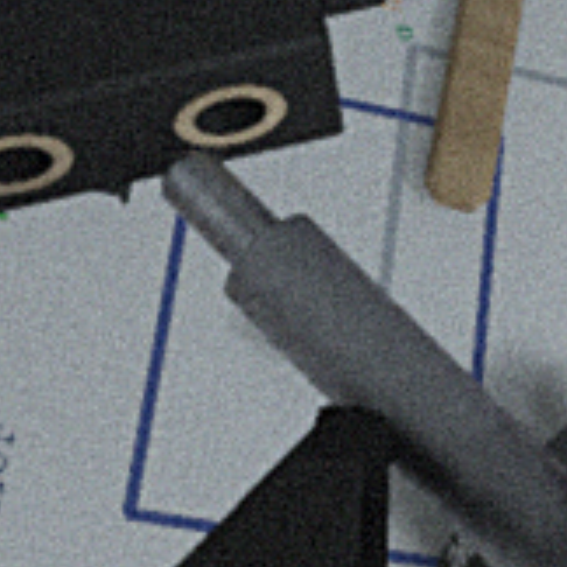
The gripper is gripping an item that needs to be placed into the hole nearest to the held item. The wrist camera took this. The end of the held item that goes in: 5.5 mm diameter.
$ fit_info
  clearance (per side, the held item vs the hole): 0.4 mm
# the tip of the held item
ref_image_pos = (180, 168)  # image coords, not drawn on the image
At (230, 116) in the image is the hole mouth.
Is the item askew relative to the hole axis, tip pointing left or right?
Left
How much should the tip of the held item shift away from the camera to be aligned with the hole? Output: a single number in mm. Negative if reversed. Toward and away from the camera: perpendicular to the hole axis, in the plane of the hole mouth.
0
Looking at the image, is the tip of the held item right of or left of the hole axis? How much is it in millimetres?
Left, 5 mm
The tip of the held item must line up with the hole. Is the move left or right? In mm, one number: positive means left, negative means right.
-5
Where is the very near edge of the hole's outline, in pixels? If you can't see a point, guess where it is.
(227, 97)
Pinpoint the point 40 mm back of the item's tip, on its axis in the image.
(516, 505)
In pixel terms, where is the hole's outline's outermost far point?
(234, 134)
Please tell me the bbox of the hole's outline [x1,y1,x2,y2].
[193, 95, 268, 135]
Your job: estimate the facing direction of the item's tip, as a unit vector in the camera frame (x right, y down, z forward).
[-0.71, -0.66, 0.26]
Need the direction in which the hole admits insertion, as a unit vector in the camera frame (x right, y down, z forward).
[-0.28, -0.88, 0.39]
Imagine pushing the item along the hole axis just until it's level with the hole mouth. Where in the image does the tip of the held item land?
(171, 131)
